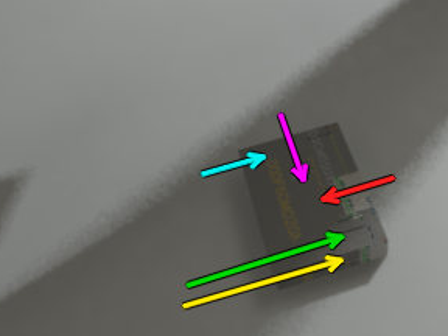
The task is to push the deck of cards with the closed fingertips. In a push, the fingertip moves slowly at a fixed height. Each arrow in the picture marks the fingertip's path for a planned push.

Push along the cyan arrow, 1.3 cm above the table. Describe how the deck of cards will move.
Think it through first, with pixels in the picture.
The push goes from [203, 174] to [262, 157].
In the picture, it goes mostly right.
The center of mass is at [310, 200]. Projected to the push's height, it's at [309, 196].
The push's line passes above the center of mass.
Pushing right, above the center of mass, turns it clockwise.
Answer: It slides, and turns clockwise by about 15° (seen from above).
